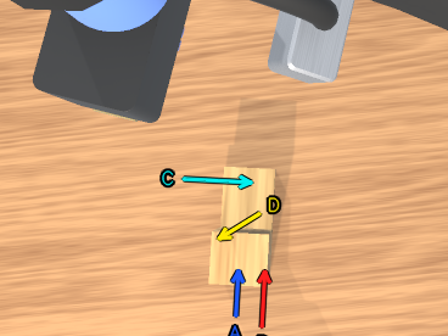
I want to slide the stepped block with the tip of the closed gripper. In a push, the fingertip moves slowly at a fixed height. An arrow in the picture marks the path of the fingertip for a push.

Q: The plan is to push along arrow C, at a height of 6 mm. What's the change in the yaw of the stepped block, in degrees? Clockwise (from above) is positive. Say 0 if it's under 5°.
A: 30
